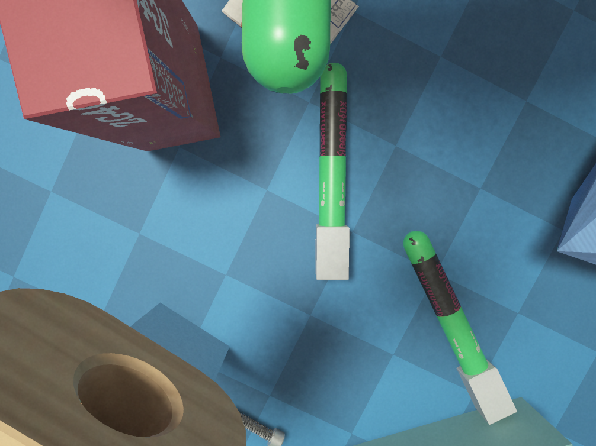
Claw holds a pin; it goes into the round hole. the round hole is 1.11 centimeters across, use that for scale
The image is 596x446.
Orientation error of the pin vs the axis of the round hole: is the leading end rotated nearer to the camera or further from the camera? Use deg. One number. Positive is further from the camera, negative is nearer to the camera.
-13
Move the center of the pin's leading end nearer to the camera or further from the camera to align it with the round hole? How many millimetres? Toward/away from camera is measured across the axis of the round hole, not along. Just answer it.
Nearer, 7.2 mm
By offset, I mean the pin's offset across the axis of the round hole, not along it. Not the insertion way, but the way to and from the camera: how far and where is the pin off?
7.2 mm too far from the camera
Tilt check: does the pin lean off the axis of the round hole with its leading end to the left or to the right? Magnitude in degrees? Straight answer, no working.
Right, 31 degrees
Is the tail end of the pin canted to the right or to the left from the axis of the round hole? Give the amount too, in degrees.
Left, 31 degrees
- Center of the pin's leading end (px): (285, 90)
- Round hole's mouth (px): (132, 391)
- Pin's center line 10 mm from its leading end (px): (286, 10)
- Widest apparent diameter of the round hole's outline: 100 px
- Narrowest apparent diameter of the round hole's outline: 63 px
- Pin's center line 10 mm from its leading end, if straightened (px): (330, 19)
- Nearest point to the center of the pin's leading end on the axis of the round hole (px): (322, 101)
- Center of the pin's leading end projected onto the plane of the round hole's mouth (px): (120, 345)
